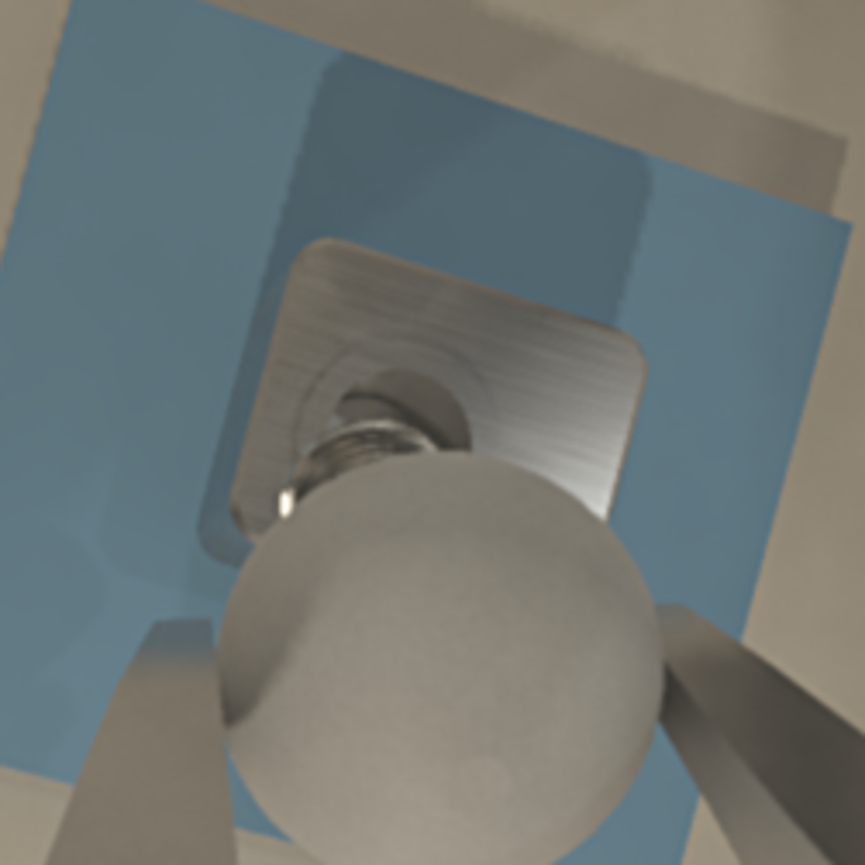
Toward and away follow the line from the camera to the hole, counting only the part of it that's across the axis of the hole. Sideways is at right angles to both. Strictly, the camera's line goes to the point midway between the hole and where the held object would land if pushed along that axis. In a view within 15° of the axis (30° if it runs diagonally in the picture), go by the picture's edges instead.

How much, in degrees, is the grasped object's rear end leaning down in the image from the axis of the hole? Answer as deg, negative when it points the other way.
21

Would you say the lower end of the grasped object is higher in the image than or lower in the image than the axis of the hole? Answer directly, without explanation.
lower

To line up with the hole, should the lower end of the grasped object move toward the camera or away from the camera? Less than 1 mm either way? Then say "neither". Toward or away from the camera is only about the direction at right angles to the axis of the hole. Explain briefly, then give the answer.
Leading end at (367, 500), hole at (399, 444)
Gap along the axis ≈ 42.2 mm
Pushed straight in, it lands at (304, 530)
Its miss has a component of 124.0 px toward the camera
Scale that way ≈ 5.52 px/mm
Offset = 124.0 / 5.52 = 22.5 mm
Answer: away

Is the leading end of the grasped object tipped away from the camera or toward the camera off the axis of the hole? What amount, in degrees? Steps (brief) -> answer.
Leading end at (367, 500)
50 mm back along its center line: (424, 649)
If it were straight, that would be at (482, 445)
The difference has a component of 127.7 px toward the camera
At about 8.36 px/mm, that's 127.7 / 8.36 = 15.3 mm
Its rear end leans asin(15.3 / 50) = 18° that way, so its leading end points away from the camera
Answer: 18° away
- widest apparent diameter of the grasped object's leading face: 162 px
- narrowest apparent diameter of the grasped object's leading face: 147 px
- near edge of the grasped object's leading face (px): (292, 529)
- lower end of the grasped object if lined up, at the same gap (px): (480, 398)
